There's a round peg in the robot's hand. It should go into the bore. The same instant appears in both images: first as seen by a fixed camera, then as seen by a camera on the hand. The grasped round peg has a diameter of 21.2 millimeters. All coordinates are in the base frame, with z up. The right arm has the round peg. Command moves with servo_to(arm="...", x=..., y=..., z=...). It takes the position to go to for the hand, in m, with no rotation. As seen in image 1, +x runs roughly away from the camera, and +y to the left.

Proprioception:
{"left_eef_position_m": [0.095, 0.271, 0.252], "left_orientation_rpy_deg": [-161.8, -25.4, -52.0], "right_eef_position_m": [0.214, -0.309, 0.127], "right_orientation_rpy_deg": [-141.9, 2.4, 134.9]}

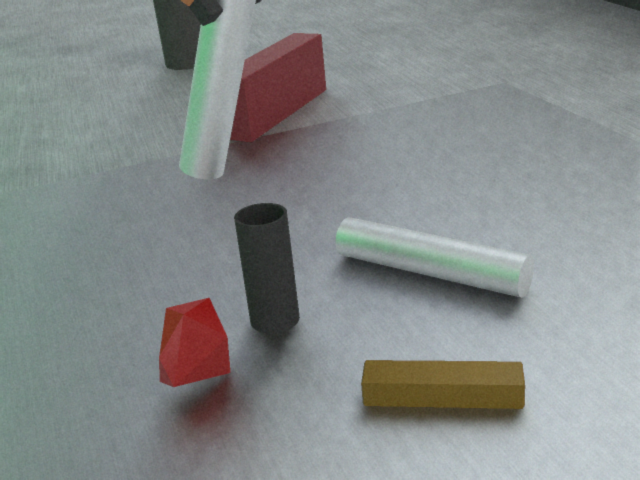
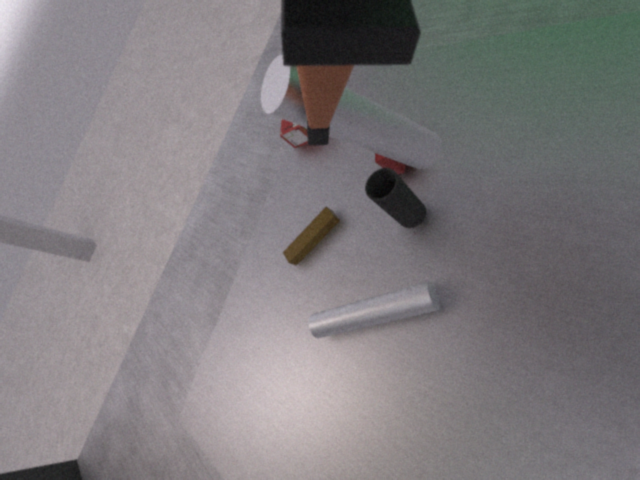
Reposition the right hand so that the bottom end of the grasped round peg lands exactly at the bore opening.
servo_to(arm="right", x=0.187, y=-0.333, z=0.111)
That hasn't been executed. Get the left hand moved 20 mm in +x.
servo_to(arm="left", x=0.115, y=0.271, z=0.252)
